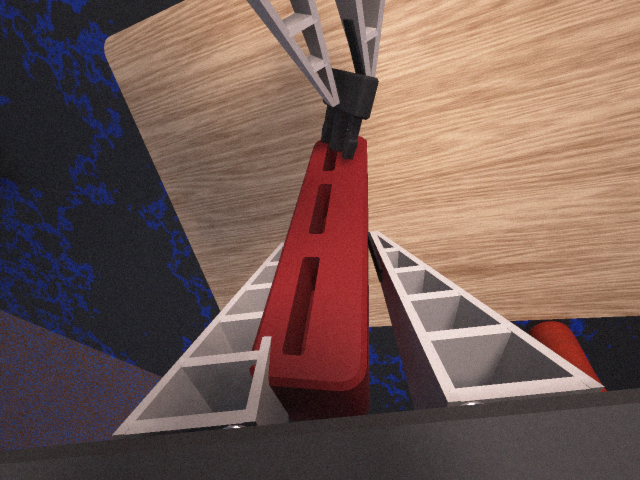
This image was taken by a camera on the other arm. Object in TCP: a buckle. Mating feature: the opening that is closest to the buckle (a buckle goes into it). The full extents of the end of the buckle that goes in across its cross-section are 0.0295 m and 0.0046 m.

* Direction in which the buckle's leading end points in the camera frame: [-0.18, 0.83, 0.53]

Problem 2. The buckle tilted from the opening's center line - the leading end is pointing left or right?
Left
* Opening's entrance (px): (331, 154)
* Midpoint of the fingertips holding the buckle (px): (350, 92)

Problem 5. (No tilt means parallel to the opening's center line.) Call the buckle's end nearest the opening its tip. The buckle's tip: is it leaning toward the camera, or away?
toward

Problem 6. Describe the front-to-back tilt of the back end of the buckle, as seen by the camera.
Leaning away from the camera

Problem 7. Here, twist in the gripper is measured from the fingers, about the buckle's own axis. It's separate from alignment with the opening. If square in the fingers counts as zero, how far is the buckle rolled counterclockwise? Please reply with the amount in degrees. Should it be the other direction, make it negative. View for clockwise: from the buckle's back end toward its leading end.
+2
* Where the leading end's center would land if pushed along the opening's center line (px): (336, 153)
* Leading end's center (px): (335, 149)
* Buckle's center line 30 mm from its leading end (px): (350, 77)

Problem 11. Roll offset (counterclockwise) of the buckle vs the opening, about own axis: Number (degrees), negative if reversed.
+30
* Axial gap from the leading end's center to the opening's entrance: 2.0 mm
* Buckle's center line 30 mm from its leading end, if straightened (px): (328, 78)
